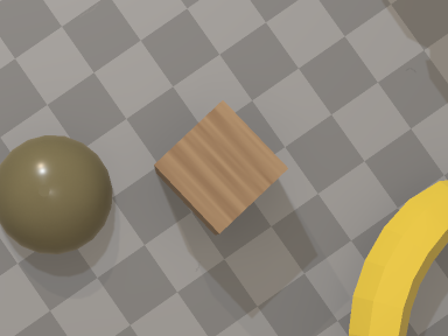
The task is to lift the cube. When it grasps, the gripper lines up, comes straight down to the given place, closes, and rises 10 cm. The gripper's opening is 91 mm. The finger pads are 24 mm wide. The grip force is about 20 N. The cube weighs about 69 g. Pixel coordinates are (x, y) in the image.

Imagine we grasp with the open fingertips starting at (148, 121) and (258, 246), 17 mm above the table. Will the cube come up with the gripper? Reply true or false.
true
